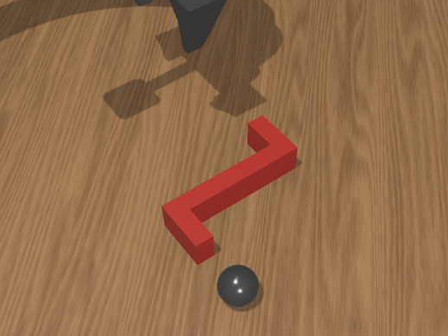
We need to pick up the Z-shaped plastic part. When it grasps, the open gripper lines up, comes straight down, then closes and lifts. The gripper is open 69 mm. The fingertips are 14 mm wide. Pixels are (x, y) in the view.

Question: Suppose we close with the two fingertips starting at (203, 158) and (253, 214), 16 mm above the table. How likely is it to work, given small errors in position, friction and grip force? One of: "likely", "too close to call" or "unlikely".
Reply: likely
